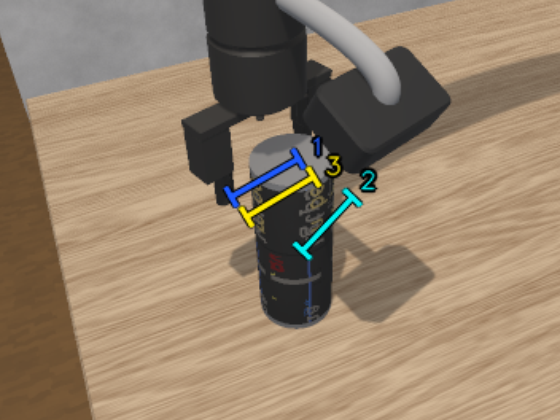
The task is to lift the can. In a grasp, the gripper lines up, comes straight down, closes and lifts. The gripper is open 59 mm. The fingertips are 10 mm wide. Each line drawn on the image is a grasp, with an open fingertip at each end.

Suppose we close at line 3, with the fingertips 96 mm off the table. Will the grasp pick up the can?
Yes
